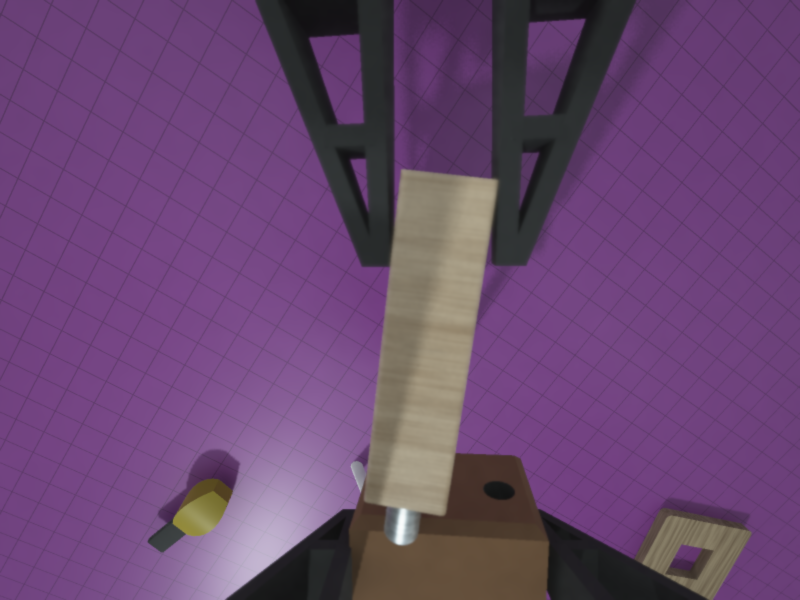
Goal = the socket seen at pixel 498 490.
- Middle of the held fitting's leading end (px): [400, 532]
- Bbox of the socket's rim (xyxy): [483, 481, 514, 499]
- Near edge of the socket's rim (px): [500, 499]
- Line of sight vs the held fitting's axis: 50 degrees
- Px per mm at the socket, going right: 4.5
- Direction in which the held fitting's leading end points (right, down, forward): [-0.12, 0.97, 0.20]
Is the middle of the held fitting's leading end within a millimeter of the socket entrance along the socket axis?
Yes
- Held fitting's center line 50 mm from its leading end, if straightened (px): [396, 276]
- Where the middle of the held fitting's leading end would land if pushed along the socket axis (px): [400, 534]
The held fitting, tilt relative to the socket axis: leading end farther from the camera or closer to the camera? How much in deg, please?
Farther, 1 degree
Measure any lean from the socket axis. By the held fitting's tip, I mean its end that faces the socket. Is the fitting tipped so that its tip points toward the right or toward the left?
Its tip points toward the left.
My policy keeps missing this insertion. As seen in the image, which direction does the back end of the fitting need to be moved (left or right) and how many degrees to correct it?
Left, 8 degrees
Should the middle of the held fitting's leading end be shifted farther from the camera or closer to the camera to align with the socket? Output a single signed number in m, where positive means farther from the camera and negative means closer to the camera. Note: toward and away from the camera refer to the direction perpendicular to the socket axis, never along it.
+0.016
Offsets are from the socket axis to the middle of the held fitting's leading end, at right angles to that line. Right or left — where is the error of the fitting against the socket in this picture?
Left
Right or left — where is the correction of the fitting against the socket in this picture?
Right
